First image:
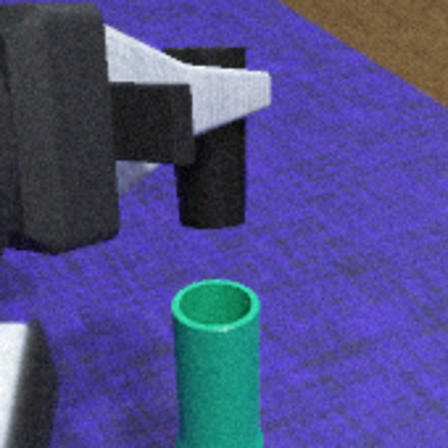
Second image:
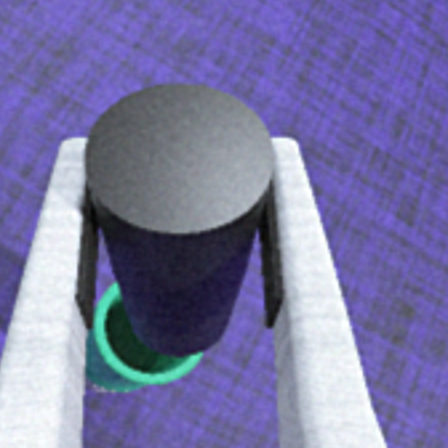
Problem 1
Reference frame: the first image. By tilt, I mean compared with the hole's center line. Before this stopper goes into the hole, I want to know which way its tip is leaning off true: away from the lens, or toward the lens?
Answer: Toward the lens
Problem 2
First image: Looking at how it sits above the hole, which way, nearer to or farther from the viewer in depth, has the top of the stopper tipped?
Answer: Away from the viewer
